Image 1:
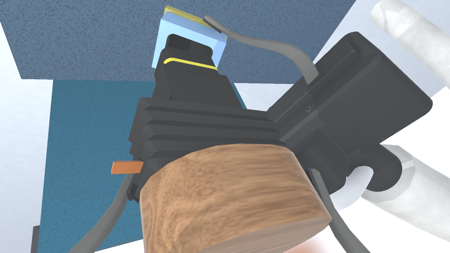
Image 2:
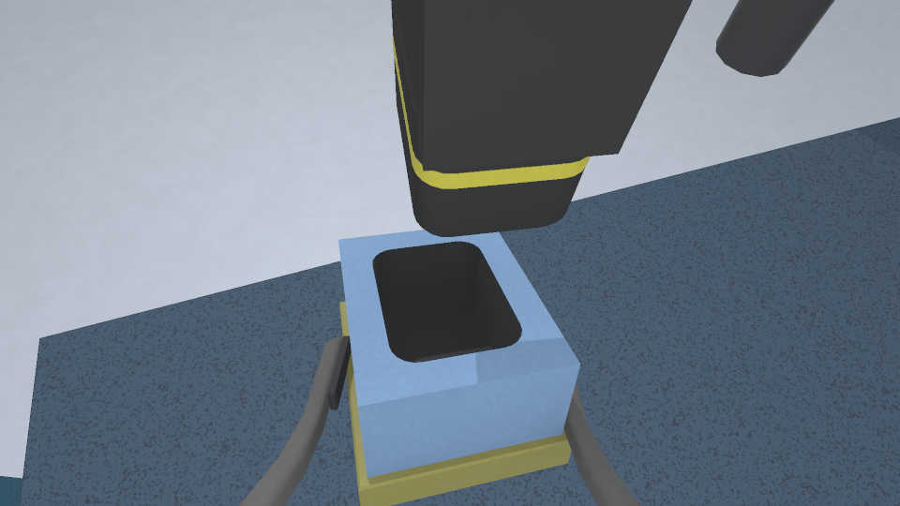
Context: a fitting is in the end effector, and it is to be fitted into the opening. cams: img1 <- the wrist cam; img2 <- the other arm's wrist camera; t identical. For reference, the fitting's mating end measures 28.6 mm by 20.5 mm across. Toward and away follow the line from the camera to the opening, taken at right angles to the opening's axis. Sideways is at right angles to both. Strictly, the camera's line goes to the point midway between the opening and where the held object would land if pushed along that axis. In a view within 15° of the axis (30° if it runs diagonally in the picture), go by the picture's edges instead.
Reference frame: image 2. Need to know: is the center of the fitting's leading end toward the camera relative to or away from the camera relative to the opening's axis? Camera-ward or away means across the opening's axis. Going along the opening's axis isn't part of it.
Away

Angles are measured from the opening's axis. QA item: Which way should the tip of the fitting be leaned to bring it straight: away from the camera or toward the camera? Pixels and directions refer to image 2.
The tip should be leaned 22° toward the camera.

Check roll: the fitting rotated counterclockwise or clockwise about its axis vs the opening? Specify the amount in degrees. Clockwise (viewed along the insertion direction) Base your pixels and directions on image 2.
4 deg clockwise

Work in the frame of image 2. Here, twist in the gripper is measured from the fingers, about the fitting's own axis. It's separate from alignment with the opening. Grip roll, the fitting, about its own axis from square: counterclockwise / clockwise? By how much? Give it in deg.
25 deg clockwise

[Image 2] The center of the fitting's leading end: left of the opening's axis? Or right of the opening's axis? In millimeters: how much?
4.5 mm right

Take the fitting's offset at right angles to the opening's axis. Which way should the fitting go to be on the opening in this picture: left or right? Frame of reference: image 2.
left

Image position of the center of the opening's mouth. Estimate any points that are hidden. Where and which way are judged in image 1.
(187,55)

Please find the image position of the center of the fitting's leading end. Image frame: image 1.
(183,66)

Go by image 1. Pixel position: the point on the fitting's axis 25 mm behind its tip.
(194,97)

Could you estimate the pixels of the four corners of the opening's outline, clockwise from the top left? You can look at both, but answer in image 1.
(168,31), (214,48), (204,76), (161,62)

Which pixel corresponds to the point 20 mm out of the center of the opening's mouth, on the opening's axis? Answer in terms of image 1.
(182,70)

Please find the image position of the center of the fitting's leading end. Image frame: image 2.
(475,155)

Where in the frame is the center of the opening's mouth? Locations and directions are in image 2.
(441,292)

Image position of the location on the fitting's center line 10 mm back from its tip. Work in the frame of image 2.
(482,100)

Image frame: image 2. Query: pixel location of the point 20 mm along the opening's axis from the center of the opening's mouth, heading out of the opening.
(443,188)

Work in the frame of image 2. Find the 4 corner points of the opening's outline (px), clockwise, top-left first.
(369,251), (475,239), (530,343), (393,367)

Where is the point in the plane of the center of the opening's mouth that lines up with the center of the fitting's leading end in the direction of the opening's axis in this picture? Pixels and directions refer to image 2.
(467,288)

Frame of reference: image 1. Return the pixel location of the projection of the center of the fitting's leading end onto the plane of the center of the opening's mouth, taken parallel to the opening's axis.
(189,48)
